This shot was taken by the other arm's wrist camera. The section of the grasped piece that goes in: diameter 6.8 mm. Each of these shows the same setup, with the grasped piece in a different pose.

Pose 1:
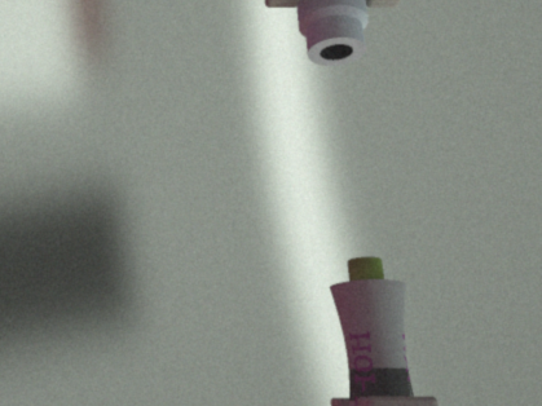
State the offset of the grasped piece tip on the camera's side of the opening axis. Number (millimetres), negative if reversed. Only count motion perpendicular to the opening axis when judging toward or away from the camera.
0.1
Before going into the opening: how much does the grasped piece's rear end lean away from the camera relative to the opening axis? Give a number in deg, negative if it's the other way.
0
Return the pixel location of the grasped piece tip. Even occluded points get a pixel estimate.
(364, 260)
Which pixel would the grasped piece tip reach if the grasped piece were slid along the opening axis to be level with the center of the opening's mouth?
(338, 51)

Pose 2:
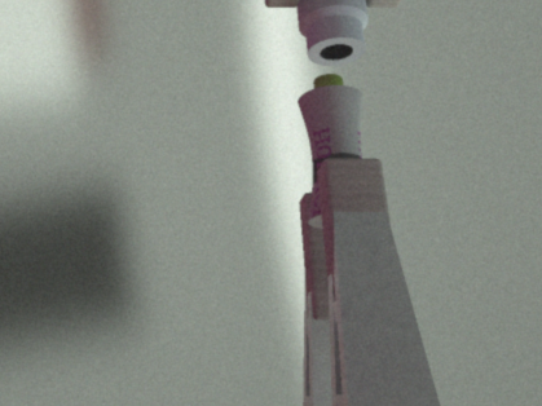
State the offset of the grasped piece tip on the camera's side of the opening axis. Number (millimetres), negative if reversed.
-1.6
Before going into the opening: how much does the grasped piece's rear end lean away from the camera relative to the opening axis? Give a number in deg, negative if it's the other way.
0
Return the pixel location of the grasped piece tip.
(327, 80)
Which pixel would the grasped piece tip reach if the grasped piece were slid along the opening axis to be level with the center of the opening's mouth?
(325, 57)

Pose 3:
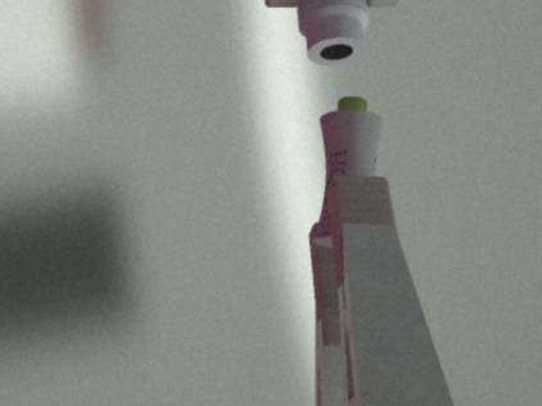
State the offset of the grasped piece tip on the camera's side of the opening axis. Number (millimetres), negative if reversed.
-6.0
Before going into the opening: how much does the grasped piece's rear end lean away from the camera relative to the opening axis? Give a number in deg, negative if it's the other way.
1
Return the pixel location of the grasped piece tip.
(352, 101)
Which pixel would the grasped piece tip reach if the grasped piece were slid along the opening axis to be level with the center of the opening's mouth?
(347, 62)

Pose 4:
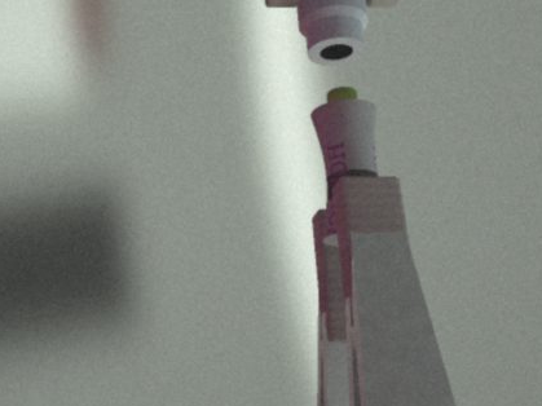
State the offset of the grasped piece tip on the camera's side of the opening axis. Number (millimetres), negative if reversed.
0.0
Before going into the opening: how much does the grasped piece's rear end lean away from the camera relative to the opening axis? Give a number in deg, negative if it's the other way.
0
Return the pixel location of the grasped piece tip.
(341, 92)
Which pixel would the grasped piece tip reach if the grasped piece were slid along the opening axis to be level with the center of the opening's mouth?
(336, 52)
